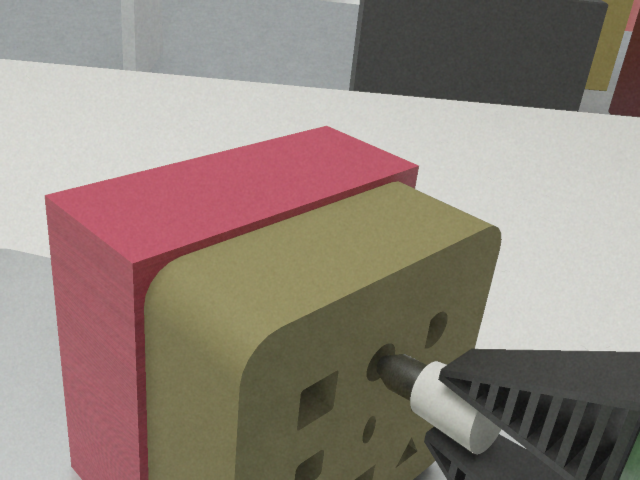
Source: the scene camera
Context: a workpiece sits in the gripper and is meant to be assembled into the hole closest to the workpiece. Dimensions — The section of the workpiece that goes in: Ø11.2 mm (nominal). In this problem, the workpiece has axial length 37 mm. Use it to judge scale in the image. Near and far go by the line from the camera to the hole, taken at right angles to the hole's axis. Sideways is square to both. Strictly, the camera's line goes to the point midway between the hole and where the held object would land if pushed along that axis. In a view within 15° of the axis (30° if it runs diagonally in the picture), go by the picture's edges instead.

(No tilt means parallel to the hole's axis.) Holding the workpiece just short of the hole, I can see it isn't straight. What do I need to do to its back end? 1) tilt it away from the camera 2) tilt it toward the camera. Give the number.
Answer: 1
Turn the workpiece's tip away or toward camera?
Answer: toward
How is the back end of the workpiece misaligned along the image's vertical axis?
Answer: Tilted up
